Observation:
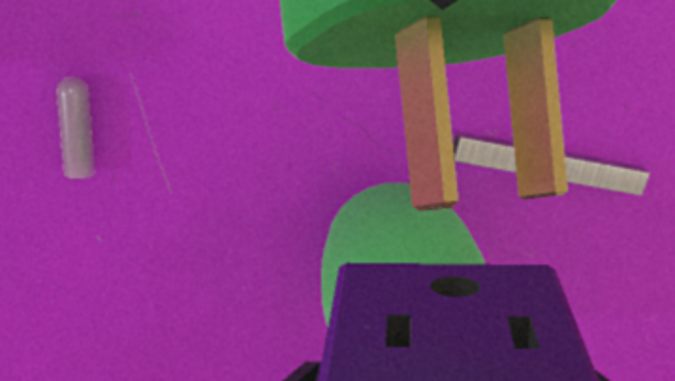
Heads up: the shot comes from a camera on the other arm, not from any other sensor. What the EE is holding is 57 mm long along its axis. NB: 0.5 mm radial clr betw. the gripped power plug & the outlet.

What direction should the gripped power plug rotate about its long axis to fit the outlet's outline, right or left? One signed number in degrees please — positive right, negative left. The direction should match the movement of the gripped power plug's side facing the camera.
-29
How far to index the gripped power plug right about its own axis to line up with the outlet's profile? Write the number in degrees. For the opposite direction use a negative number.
-29
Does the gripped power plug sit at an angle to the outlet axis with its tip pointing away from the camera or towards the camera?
Towards
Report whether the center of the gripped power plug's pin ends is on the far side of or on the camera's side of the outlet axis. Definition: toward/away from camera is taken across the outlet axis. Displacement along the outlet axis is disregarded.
Far side
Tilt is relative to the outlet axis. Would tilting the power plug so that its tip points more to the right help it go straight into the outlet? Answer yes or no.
no
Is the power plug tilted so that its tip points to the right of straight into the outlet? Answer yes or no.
yes
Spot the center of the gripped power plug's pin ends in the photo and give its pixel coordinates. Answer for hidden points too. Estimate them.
(463, 205)
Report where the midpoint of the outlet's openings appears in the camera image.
(457, 309)
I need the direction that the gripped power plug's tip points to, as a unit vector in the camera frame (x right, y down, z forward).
[0.10, 0.99, 0.05]
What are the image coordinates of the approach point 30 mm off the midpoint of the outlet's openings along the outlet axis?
(470, 21)
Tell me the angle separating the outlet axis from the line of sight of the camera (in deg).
64
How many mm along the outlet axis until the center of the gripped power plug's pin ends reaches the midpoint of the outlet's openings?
11.1 mm
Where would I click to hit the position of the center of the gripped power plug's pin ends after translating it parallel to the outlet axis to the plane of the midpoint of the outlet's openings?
(459, 301)
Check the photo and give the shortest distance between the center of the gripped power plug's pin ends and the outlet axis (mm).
1.8
